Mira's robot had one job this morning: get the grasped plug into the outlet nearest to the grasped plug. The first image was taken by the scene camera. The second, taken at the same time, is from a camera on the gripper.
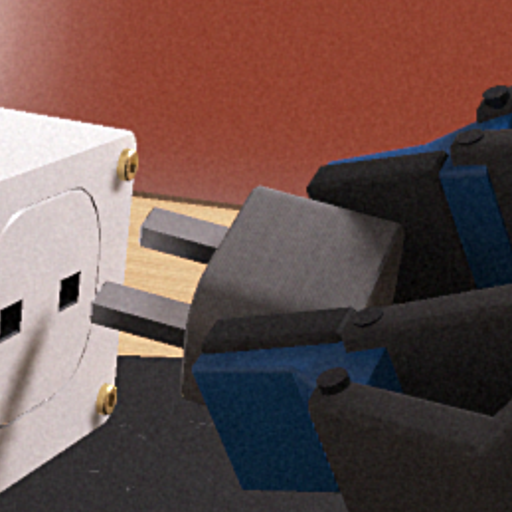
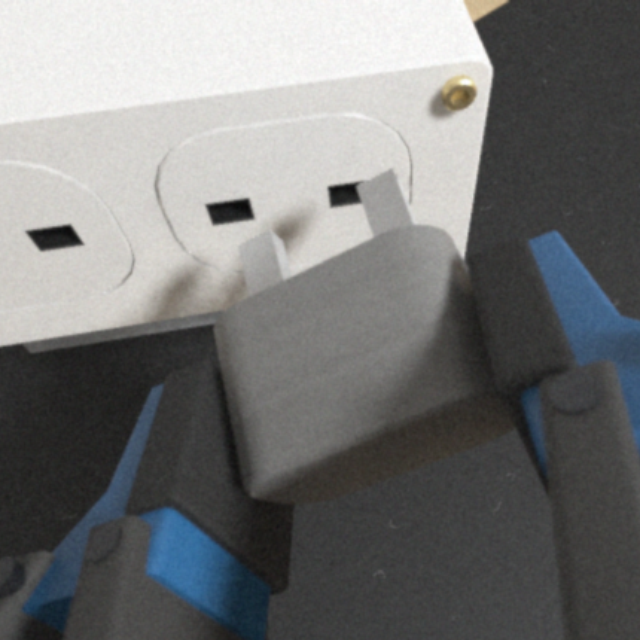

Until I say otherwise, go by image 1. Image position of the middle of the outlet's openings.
(40, 306)
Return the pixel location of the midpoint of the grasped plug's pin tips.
(121, 262)
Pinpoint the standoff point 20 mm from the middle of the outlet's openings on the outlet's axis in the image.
(154, 329)
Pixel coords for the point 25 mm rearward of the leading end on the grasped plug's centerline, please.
(267, 303)
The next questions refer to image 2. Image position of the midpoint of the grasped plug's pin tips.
(317, 212)
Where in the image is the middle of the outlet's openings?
(290, 203)
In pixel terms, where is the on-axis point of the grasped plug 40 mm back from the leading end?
(385, 442)
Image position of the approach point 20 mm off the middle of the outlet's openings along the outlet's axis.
(303, 289)
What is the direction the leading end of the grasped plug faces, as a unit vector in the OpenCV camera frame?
[-0.27, -0.88, 0.39]
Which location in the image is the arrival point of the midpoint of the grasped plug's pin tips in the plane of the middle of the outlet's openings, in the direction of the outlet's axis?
(308, 163)
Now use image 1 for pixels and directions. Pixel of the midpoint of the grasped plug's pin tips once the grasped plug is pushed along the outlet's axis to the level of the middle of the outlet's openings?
(56, 249)
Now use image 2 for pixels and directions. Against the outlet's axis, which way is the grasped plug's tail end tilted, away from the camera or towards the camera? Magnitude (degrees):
Away, 6°
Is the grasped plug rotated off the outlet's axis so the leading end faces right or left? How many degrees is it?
Left, 5°
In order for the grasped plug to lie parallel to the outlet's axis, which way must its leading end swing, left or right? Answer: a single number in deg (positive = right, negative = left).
5
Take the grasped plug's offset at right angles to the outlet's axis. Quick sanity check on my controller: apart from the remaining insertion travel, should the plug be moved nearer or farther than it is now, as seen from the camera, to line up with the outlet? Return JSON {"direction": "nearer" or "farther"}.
{"direction": "farther"}
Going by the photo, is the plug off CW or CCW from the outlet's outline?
It's off 22° CCW.
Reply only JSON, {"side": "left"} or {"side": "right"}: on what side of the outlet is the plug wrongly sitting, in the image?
{"side": "right"}
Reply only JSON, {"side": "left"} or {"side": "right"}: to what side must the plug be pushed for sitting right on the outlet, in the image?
{"side": "left"}
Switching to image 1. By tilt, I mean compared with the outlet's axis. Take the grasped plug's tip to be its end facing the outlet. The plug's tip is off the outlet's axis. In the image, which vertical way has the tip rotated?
Up
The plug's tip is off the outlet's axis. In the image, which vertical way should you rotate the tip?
Down
